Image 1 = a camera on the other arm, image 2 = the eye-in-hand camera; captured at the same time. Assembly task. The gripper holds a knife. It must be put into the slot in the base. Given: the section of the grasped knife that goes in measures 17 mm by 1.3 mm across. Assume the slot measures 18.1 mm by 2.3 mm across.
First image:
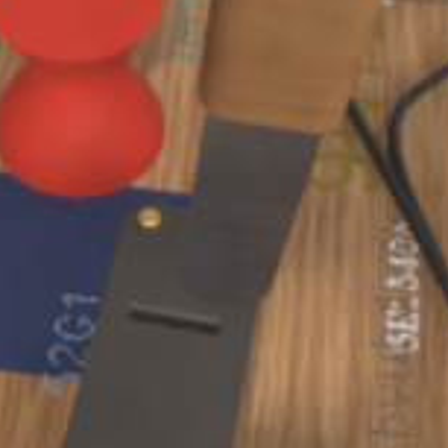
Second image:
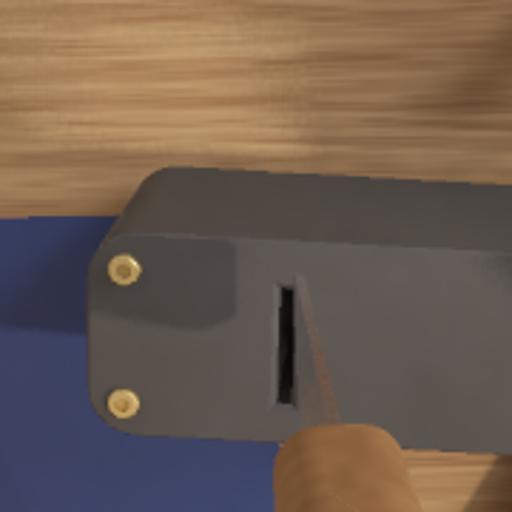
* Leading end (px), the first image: (219, 302)
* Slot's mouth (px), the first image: (173, 318)
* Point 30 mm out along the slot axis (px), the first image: (180, 227)
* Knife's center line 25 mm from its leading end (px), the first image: (235, 238)
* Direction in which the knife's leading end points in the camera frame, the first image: [-0.06, 0.41, 0.91]
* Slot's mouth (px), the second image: (285, 348)
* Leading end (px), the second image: (297, 319)
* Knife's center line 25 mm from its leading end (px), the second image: (309, 379)
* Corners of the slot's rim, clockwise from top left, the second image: (279, 289), (295, 290), (291, 406), (275, 405)
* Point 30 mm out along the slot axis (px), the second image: (267, 432)
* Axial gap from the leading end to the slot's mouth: 12 mm
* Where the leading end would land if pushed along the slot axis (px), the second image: (302, 291)
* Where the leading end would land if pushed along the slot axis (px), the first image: (215, 335)
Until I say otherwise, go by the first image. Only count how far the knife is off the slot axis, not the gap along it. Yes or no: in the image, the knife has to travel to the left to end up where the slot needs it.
Yes
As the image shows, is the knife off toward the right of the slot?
Yes
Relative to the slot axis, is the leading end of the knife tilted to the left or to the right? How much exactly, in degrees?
Left, 2°
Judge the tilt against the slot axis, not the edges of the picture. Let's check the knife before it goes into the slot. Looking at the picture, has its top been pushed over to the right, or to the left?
Right
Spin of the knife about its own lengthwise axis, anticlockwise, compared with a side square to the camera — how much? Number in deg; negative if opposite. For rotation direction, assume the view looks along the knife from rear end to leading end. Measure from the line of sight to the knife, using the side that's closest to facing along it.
5
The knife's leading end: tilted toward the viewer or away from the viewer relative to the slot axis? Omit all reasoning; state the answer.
Away
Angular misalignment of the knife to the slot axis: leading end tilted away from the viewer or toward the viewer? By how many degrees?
Away, 7°
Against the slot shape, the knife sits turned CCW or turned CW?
CCW
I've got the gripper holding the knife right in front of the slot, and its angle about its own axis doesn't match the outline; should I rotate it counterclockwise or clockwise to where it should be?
Rotate it 3° clockwise.
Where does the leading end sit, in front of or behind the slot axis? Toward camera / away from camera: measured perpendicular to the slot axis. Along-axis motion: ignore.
In front
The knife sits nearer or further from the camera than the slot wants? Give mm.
Nearer, 3 mm.
